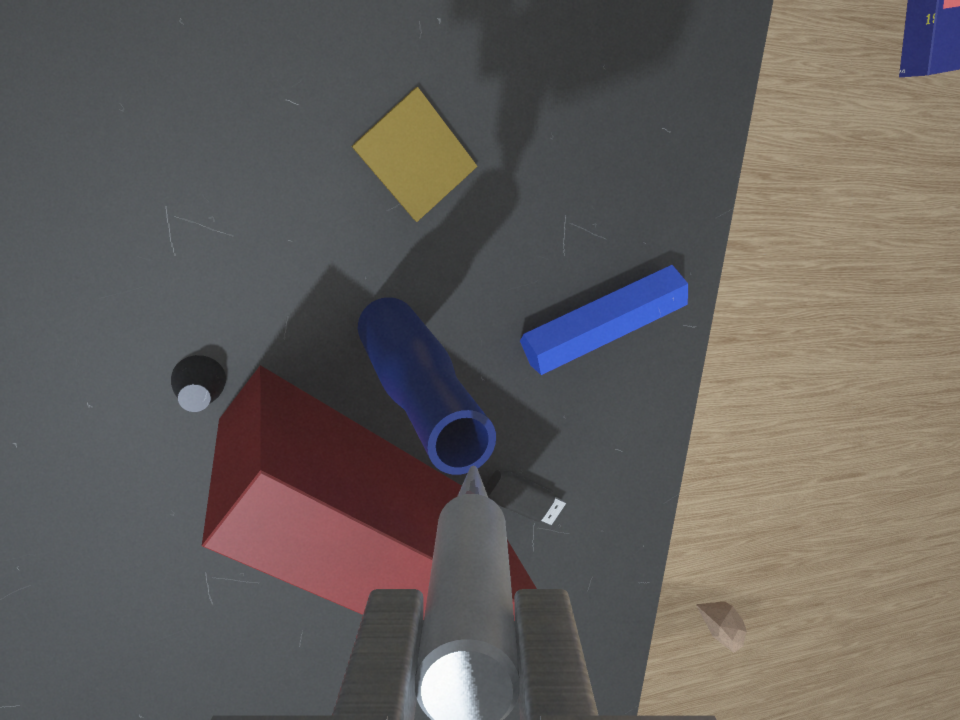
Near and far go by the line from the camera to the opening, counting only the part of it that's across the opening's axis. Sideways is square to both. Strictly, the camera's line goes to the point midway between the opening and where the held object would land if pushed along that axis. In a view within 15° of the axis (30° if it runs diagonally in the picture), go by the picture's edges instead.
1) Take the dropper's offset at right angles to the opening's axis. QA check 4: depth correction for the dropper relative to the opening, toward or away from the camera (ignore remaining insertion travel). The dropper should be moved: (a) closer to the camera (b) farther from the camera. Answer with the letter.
a
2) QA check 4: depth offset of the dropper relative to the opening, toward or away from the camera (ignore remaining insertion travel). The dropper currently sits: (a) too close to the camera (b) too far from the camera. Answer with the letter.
b
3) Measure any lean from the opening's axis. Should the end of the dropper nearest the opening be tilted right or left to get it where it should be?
left
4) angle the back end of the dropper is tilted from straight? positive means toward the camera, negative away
+17°
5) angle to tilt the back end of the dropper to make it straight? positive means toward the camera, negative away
-17°
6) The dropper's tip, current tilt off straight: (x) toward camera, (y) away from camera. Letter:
y
